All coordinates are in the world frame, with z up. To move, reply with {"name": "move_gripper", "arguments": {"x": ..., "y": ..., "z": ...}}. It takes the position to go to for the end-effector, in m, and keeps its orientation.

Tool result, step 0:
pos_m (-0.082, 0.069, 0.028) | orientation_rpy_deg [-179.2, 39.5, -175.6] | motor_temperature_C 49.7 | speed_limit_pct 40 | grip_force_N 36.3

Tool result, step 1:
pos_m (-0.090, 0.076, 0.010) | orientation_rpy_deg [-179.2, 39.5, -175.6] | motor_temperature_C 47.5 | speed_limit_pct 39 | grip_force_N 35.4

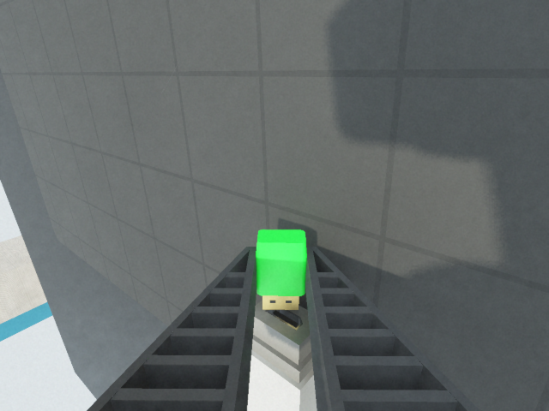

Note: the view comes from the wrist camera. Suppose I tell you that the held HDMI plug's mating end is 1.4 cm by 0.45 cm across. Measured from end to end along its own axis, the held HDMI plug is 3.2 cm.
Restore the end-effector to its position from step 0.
{"name": "move_gripper", "arguments": {"x": -0.082, "y": 0.069, "z": 0.028}}
